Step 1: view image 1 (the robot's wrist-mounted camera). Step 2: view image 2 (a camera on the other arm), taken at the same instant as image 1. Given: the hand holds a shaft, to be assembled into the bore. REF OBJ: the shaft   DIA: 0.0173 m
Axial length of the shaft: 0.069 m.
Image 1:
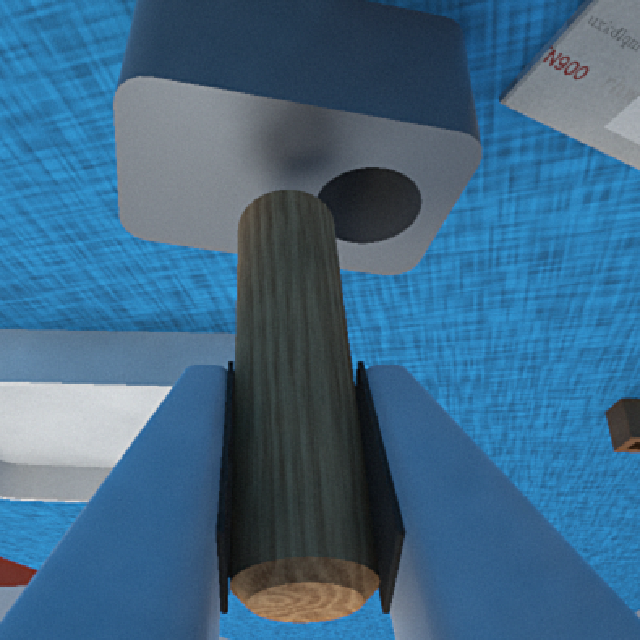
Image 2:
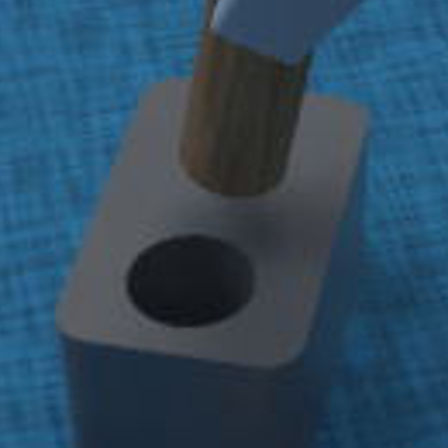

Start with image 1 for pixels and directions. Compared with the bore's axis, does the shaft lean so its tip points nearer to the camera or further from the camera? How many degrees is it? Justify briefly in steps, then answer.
If it were straight, the shaft would be seen about 48° from end-on
It's seen about 38° from end-on
Its back end leans 48 - 38 = 10° nearer to the camera, so its tip points further from the camera
Answer: Further, 10 degrees

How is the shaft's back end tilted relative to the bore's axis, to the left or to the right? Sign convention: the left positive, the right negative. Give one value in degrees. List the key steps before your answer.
Tip at (285, 224)
50 mm back along its center line: (297, 461)
If it were straight, that would be at (274, 488)
The difference has a component of 26.6 px to the right
At about 7.22 px/mm, that's 26.6 / 7.22 = 3.7 mm
Its back end leans asin(3.7 / 50) = 4° that way, so its tip points to the left
Answer: -4

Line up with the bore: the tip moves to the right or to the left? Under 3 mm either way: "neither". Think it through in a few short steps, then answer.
Tip at (285, 224), bore at (367, 208)
Gap along the axis ≈ 9.9 mm
Pushed straight in, it lands at (287, 183)
Its miss has a component of 80.0 px to the left
Scale that way ≈ 5.24 px/mm
Offset = 80.0 / 5.24 = 15.3 mm
Answer: Right

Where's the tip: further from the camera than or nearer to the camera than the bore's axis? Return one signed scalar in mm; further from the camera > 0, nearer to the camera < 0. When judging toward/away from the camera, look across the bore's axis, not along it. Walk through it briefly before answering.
Image 1: tip at (285, 224), bore at (367, 208)
Image 2: tip at (231, 167), bore at (191, 280)
Let g be the gap along the axis, d the offset away from image 1's camera, and s the offset to the right in image 1
s ≈ -15.3 mm
In image 1 it looks 1.5 mm out along the axis: 0.73 g + 0.68 d + 0.06 s = 1.5
In image 2 it looks 7.5 mm across the axis (right is positive): -1.0 d - 0.03 s = 7.5
Solving: g = 9.9 mm, d = -7.0 mm
Answer: -7.0
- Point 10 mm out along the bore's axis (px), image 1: (368, 248)
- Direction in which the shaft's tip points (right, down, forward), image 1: [-0.01, -0.79, 0.61]
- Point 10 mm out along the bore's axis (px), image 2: (188, 234)
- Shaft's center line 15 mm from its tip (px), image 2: (245, 100)
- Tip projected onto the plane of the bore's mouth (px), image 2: (233, 212)

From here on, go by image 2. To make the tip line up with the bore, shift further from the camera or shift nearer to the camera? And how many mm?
Nearer, 15.2 mm

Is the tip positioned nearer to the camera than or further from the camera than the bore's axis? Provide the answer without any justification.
Further

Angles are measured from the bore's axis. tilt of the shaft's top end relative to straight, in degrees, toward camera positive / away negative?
+4°

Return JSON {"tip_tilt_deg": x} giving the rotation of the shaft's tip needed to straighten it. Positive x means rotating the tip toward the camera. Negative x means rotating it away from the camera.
{"tip_tilt_deg": 4}
